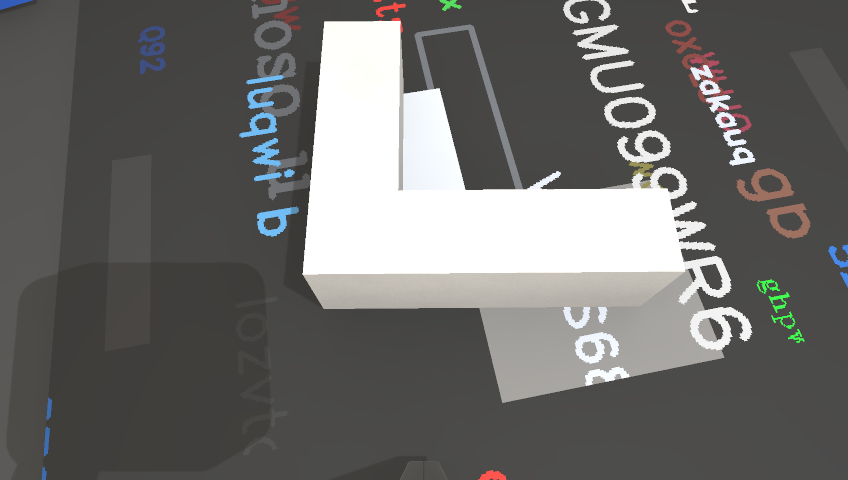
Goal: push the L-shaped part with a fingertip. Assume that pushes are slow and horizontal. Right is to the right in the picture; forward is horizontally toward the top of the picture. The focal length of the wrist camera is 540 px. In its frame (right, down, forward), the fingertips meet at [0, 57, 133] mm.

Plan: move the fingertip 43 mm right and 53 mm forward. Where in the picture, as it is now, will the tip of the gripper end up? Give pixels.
[575, 267]

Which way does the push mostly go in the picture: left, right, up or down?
up

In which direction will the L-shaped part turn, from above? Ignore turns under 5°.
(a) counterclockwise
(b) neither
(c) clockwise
a

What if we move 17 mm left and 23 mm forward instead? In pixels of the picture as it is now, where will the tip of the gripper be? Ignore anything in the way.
[359, 375]
